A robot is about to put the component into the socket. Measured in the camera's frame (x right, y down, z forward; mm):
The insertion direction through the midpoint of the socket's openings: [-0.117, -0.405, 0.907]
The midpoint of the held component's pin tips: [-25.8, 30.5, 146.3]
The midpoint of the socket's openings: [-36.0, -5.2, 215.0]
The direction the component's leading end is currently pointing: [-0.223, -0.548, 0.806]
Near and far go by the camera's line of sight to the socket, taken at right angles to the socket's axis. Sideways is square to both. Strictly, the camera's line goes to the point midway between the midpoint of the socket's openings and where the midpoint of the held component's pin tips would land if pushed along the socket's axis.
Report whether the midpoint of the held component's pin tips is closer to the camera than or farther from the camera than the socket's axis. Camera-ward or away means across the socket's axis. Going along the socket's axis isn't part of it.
farther
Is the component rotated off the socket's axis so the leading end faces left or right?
left
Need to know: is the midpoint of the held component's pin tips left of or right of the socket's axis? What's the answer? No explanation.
right
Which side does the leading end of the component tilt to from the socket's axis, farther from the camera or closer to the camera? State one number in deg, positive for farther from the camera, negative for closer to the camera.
-9
